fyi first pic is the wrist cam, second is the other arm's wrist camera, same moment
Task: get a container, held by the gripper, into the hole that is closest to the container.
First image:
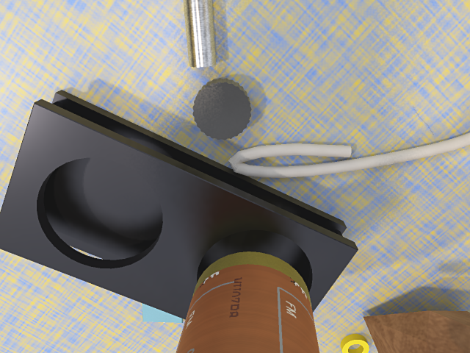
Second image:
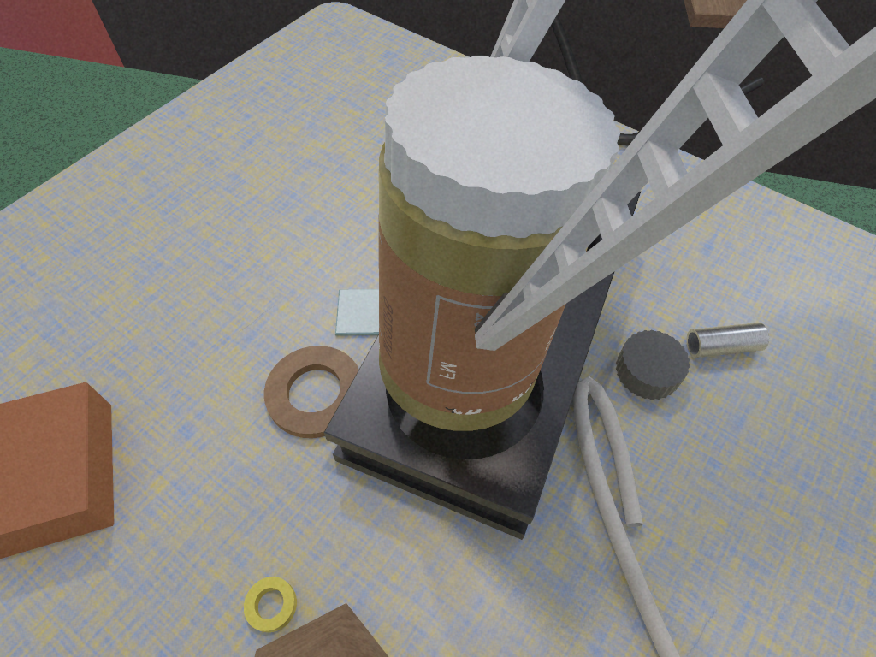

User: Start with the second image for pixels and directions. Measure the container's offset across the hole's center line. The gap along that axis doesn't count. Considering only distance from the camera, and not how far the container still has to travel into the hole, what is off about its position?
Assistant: It is too far from the camera
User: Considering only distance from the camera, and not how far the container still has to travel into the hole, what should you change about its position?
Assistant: Move it closer to the camera
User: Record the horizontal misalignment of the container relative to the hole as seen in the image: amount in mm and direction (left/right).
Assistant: 3.3 mm left
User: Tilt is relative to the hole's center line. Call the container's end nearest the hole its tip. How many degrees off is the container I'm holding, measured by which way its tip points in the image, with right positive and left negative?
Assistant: -4°
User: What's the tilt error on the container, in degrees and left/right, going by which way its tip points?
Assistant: 4° left
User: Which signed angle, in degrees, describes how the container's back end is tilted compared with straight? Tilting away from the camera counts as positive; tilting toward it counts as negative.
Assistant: +5°
